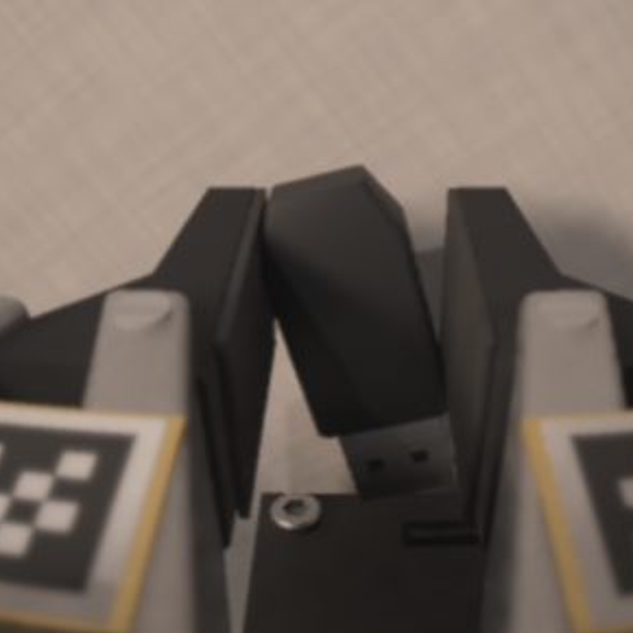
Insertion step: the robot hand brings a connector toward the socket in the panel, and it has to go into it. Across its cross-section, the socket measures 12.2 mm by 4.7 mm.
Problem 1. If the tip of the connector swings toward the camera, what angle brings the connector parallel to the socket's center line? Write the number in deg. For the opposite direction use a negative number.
-1

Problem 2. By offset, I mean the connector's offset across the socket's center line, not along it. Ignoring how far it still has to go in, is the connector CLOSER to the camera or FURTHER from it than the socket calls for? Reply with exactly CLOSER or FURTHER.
CLOSER

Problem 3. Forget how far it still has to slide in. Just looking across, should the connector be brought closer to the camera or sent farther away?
farther away

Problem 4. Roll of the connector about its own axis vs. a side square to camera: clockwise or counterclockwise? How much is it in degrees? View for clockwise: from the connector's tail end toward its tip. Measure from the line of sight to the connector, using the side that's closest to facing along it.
clockwise, 9°

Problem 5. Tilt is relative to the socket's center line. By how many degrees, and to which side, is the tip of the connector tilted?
15° to the right

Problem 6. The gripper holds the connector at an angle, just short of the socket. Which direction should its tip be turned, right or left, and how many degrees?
Left, 15 degrees

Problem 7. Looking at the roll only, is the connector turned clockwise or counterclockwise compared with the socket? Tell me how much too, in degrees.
0°

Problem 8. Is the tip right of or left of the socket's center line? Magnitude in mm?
left, 5 mm

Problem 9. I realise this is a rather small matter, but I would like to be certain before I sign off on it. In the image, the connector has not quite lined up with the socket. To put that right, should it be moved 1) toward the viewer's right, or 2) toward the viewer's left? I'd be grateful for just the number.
1
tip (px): (407, 482)
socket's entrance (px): (446, 533)
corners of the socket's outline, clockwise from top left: (401, 521), (489, 519), (493, 544), (402, 547)
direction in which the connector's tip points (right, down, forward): [0.25, 0.92, 0.31]
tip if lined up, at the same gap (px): (453, 466)
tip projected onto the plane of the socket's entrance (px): (404, 549)
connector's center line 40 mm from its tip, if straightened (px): (420, 181)
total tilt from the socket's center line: 15°
